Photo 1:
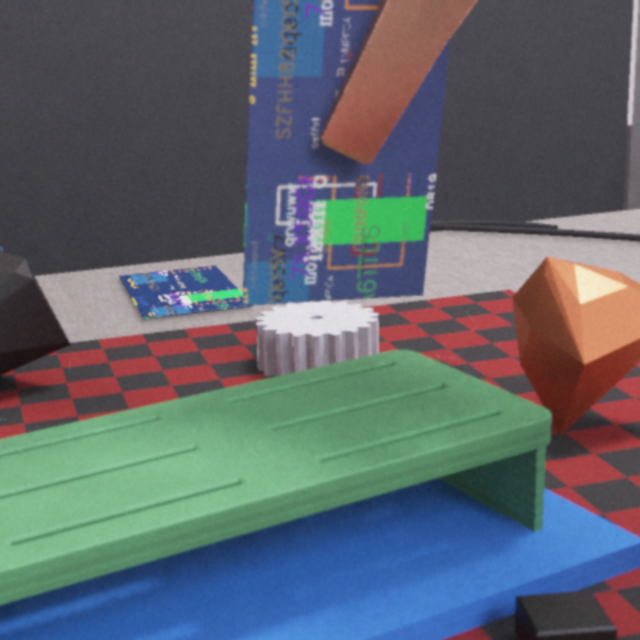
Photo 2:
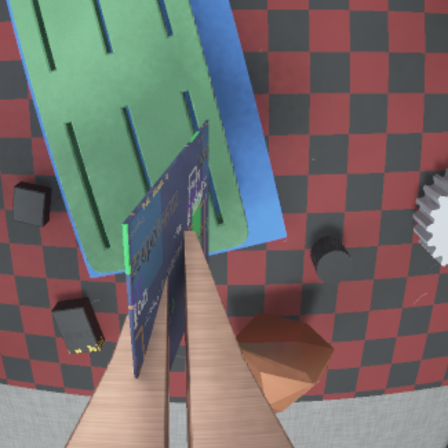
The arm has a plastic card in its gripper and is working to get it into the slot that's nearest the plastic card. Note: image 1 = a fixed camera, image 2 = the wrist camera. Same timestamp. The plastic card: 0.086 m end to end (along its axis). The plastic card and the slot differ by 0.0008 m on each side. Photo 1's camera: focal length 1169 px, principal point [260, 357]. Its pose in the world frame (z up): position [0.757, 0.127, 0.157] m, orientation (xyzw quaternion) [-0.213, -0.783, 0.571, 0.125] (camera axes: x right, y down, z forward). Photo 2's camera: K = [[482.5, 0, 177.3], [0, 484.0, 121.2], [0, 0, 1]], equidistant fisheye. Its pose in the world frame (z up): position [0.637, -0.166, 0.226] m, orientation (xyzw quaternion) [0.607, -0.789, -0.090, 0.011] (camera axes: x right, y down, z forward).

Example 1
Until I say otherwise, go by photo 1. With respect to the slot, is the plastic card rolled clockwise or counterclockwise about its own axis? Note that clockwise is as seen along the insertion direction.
Clockwise
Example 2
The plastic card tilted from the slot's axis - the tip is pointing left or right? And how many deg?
Left, 5°
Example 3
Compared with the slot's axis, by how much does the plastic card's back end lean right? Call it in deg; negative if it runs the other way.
5
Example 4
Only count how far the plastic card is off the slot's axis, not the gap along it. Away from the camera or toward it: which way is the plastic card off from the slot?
away
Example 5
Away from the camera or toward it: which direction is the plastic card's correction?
Toward the camera.
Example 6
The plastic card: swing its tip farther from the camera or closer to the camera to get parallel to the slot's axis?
Closer
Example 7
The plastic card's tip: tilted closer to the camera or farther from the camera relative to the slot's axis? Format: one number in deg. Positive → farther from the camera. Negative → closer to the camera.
6
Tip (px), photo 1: [334, 300]
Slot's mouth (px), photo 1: [314, 380]
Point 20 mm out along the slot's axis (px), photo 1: [312, 314]
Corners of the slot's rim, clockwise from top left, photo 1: [227, 399], [391, 361], [396, 363], [231, 402]
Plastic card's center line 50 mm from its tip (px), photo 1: [346, 128]
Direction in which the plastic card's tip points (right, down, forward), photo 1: [-0.04, 0.91, 0.42]
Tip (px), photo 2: [207, 195]
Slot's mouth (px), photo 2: [203, 160]
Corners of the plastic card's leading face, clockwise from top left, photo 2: [206, 123], [208, 123], [208, 260], [206, 259]
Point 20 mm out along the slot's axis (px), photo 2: [201, 173]
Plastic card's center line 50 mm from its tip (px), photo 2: [175, 263]
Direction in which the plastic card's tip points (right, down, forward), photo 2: [0.22, -0.21, 0.95]
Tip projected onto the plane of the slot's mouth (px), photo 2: [209, 178]
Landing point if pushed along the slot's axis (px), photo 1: [336, 375]
